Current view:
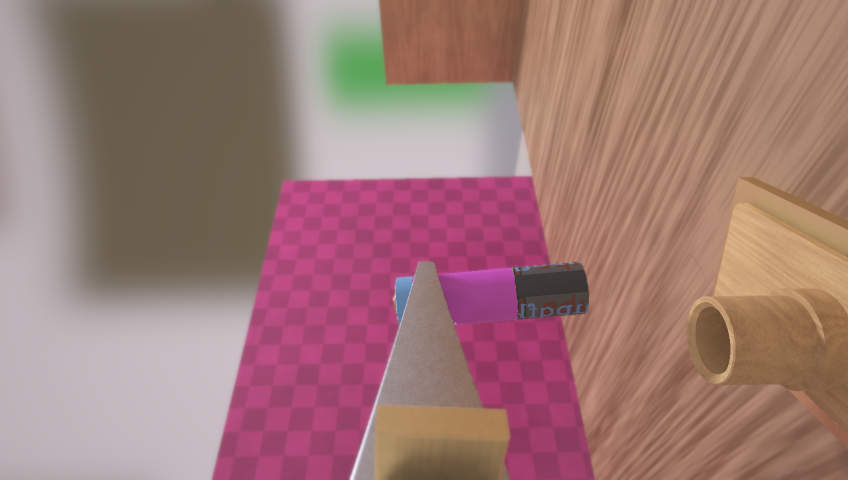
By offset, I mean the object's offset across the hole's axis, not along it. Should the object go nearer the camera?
Yes

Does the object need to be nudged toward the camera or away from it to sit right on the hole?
Toward it

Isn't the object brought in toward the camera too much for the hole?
No

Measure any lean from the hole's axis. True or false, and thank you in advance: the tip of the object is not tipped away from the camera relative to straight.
True

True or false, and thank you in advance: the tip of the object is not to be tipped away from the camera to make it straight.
False

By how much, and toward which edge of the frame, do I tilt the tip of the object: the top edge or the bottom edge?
4° toward the bottom edge

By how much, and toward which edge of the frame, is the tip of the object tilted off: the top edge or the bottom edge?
4° toward the top edge

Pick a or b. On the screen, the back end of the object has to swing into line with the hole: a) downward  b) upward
b

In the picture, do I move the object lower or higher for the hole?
Move it lower in the picture.

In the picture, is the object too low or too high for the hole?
It's too high in the picture.
